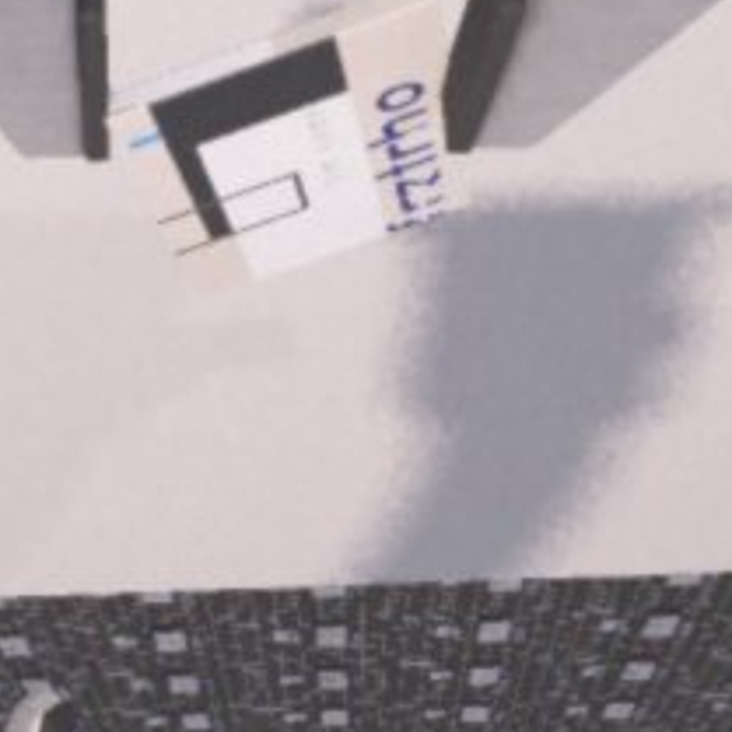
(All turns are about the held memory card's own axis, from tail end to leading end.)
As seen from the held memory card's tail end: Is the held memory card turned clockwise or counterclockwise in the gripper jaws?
counterclockwise
